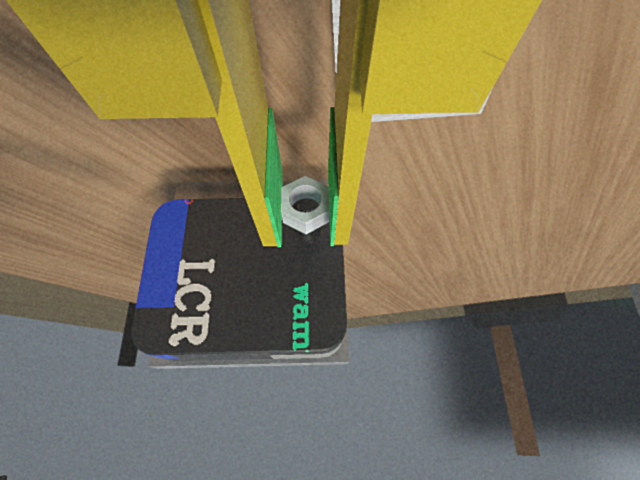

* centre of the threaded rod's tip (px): (308, 200)
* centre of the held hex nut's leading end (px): (306, 211)
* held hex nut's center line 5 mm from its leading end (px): (305, 202)
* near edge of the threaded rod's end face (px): (309, 210)
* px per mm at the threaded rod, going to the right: 3.2
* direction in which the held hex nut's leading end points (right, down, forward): [0.00, 0.43, 0.90]

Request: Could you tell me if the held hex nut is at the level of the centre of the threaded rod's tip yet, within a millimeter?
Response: no
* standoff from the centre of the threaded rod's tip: 8.4 mm
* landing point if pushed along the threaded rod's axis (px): (307, 224)

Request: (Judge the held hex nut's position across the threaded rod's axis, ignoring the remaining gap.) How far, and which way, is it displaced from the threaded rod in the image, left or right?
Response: 0.9 mm left

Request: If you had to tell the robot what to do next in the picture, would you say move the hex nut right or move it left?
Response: I'd say move it right.

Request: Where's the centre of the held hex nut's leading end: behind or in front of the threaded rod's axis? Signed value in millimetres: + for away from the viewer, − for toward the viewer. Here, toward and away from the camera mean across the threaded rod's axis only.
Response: -8.5

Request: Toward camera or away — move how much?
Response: 8.5 mm away from the camera.
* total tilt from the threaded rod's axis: 2°
